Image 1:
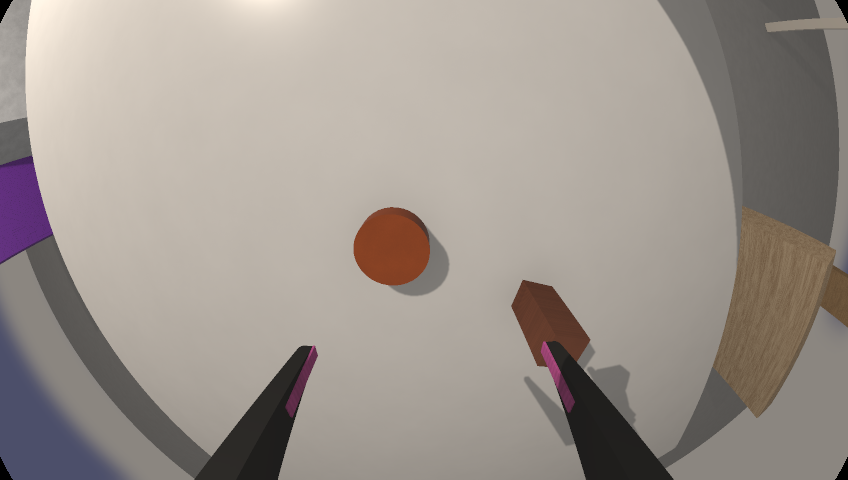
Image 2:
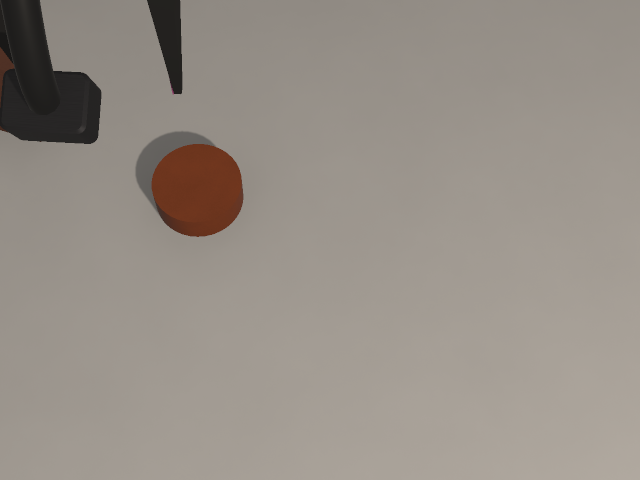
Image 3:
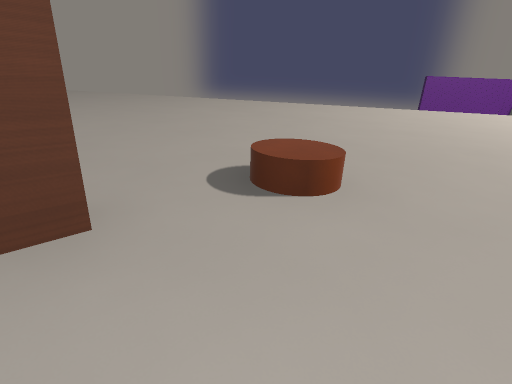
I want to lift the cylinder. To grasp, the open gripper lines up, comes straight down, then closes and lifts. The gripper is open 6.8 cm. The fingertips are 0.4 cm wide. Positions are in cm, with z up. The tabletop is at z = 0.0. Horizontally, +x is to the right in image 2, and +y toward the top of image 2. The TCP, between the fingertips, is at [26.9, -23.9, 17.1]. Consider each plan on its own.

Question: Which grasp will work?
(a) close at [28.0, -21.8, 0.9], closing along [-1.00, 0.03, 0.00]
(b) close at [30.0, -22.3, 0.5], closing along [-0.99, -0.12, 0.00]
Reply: (b)
